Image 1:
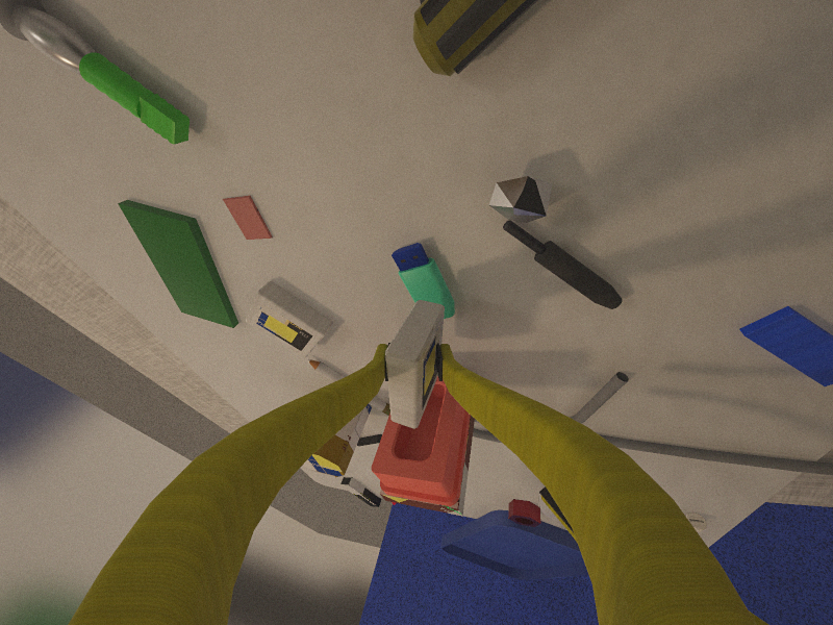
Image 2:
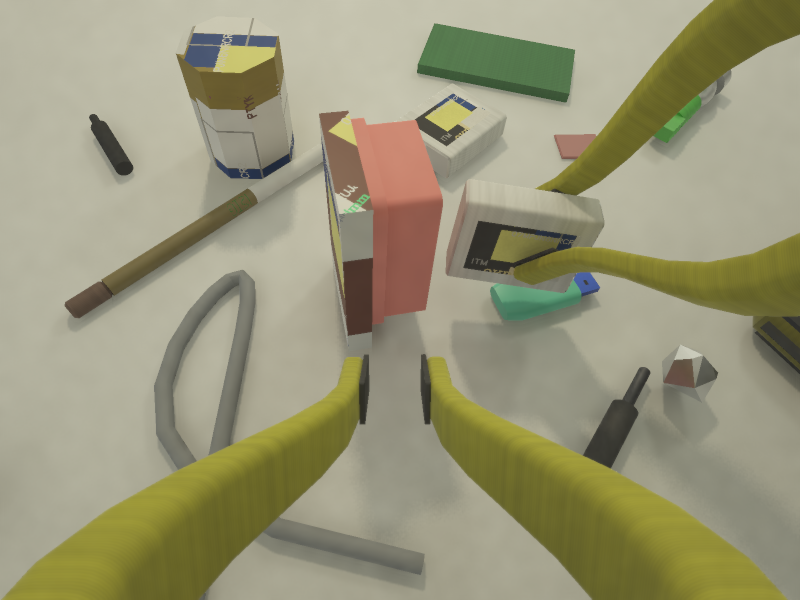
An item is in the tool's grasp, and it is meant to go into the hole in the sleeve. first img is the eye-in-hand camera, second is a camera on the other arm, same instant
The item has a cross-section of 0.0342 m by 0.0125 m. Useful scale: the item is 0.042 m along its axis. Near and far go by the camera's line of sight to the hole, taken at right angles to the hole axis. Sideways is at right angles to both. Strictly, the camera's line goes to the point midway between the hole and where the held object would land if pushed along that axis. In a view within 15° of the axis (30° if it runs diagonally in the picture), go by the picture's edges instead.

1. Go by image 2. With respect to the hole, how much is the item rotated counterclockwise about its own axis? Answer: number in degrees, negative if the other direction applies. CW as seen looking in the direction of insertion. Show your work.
Across its leading end, its midline runs from (445, 263) to (466, 190)
Matched to the hole, that would run from (446, 259) to (466, 194)
So it's rolled about 5° clockwise
=> -5

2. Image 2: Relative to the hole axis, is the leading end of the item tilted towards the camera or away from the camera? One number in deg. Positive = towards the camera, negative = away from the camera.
-9

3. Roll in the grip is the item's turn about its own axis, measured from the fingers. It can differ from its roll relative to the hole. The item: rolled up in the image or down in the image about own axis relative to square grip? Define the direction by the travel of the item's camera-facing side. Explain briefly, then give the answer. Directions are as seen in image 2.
Across its leading end, its midline runs from (445, 263) to (466, 190)
Square in the fingers, that would run from (447, 249) to (465, 206)
So it's rolled about 21° up in the image
=> up

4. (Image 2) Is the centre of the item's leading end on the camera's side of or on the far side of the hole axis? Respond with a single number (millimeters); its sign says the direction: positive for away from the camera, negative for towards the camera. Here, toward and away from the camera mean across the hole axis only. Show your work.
Image 2: leading end at (455, 229), hole at (420, 222)
Image 1: leading end at (416, 394), hole at (420, 417)
Let g be the gap along the axis, d the offset away from image 2's camera, and s the offset downward in image 2
s ≈ 3.6 mm
In image 2 it looks 11.1 mm out along the axis: 0.98 g - 0.21 d = 11.1
In image 1 it looks 9.4 mm out along the axis: 0.6 g + 0.8 d = 9.4
Solving: g = 11.9 mm, d = 2.8 mm
=> 2.8

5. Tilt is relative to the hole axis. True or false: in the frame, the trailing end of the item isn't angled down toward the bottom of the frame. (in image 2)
False

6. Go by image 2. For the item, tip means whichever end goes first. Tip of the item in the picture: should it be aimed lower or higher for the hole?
lower
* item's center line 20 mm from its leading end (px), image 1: (417, 365)
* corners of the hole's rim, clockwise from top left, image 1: (413, 382), (445, 383), (428, 461), (390, 456)
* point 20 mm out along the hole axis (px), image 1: (406, 392)
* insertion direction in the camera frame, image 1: [0.31, 0.75, 0.58]
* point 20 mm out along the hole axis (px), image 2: (480, 214)
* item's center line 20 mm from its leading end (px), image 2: (515, 238)
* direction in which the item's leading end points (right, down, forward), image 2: [-0.99, -0.15, -0.04]
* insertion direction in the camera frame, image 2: [-0.98, 0.15, -0.15]
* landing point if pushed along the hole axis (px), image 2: (419, 234)
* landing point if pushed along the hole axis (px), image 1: (424, 408)
